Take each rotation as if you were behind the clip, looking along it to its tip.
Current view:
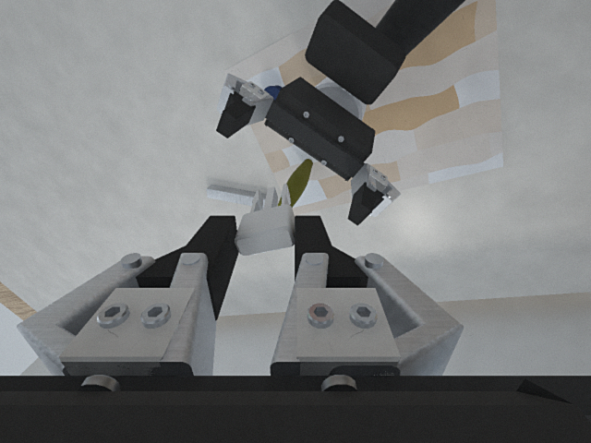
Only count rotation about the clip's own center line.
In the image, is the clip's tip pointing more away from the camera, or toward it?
Away
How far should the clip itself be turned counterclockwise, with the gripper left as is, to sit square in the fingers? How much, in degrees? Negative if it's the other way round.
-14
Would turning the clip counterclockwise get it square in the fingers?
No
